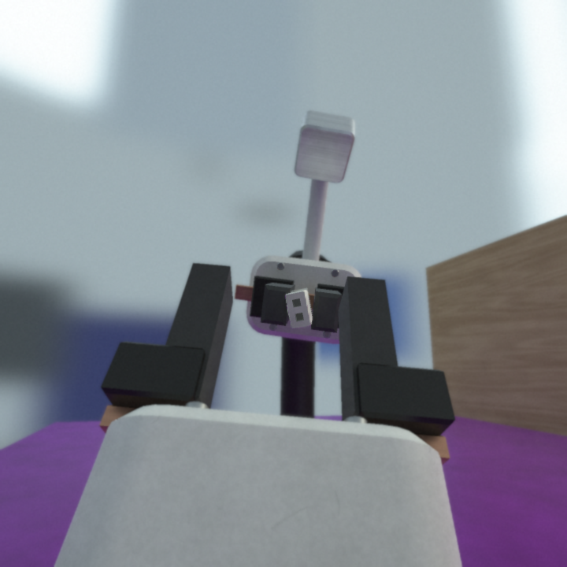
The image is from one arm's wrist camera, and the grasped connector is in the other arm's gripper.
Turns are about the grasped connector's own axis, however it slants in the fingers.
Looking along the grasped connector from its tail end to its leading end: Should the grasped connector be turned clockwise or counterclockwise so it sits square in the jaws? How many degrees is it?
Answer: 18° counterclockwise
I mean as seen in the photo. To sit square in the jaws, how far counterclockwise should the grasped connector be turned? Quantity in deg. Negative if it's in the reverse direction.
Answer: -18
